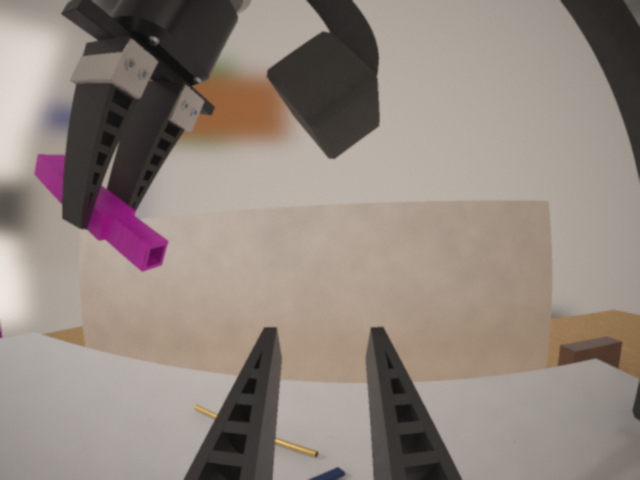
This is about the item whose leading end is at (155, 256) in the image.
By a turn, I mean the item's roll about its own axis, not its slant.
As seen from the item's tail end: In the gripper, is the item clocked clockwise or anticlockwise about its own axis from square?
Clockwise

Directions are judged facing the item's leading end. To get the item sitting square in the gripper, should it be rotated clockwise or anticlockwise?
Clockwise

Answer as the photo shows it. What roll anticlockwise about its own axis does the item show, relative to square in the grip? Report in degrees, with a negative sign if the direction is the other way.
+13

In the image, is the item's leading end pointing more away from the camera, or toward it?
Toward

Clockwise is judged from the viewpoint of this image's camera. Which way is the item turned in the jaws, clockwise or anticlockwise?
Anticlockwise
